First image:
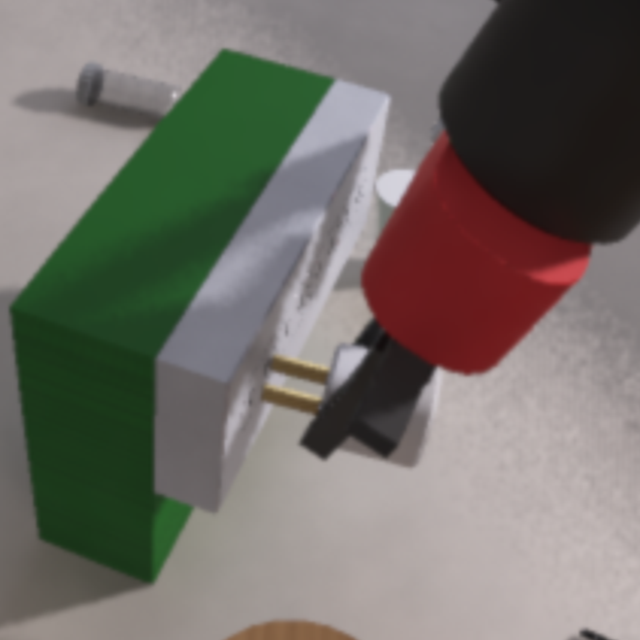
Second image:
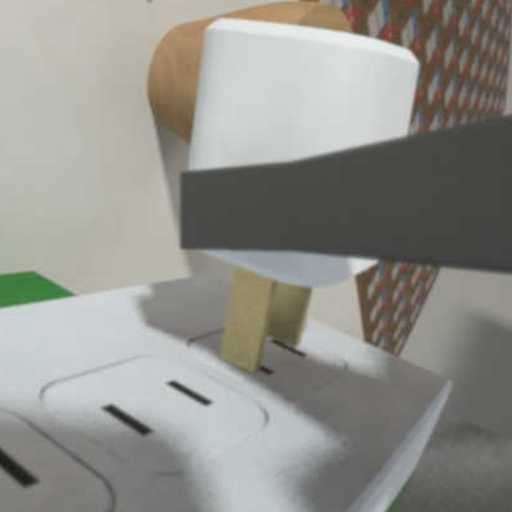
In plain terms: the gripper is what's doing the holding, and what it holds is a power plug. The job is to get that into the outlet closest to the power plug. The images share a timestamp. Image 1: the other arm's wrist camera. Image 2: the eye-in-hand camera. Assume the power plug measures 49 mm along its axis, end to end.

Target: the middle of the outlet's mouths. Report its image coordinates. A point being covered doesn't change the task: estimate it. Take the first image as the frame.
(258, 382)
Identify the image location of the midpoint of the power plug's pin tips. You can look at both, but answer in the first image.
(266, 376)
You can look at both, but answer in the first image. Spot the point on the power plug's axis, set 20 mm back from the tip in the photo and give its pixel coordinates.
(332, 394)
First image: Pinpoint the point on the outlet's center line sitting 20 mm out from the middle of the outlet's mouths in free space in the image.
(323, 405)
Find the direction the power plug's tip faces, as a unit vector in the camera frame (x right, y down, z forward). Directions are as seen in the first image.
[-0.97, -0.25, 0.05]
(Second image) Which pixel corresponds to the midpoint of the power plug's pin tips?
(261, 352)
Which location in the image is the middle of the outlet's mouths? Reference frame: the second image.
(271, 355)
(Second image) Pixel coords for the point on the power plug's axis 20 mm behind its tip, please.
(284, 233)
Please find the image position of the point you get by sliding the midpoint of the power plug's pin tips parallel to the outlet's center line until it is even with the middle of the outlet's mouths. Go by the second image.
(259, 359)
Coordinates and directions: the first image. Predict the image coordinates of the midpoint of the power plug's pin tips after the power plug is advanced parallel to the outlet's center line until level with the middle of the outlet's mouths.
(263, 375)
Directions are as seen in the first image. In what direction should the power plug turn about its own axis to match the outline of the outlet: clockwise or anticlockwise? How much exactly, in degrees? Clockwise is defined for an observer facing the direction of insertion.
2° anticlockwise
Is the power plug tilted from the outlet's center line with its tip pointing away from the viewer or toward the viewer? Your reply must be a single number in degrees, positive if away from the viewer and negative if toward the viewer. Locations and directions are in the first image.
-7
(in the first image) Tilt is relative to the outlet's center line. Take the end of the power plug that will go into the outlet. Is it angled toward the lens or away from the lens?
Toward the lens
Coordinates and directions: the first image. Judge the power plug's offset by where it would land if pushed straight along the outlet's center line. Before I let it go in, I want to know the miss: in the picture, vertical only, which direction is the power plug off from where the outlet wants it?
Up
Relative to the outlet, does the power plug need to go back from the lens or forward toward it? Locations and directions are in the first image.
Forward toward the lens, 2.7 mm.
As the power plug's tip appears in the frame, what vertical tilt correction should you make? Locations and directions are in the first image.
Tip tilted up
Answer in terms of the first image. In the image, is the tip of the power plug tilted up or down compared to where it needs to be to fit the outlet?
down
